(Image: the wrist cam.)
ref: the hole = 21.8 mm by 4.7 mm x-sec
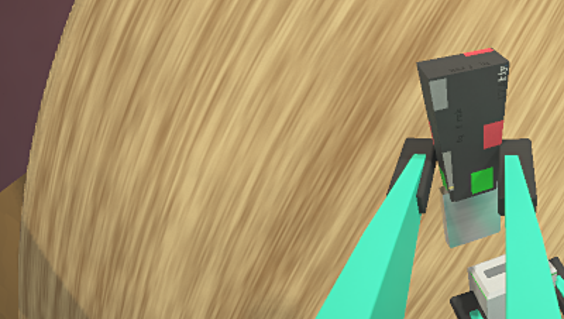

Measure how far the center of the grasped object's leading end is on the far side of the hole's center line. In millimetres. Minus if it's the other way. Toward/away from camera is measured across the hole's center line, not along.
-3.0

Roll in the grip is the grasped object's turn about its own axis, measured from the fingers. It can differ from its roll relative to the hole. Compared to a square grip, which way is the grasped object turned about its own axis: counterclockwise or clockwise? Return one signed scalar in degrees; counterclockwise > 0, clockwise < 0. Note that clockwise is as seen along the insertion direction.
27

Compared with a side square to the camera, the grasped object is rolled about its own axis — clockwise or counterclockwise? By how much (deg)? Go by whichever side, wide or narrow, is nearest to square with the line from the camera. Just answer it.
Counterclockwise, 21 degrees

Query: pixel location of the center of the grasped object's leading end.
[473, 236]

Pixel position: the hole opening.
[508, 265]

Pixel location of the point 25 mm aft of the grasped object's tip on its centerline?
[470, 190]

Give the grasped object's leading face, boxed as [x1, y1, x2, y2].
[446, 225, 499, 248]

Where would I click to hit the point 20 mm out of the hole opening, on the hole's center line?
[508, 235]

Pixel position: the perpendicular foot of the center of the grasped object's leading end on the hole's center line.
[508, 230]

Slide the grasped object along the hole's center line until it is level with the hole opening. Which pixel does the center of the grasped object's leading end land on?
[476, 272]

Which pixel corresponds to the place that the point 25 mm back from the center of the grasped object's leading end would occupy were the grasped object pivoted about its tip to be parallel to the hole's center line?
[470, 190]
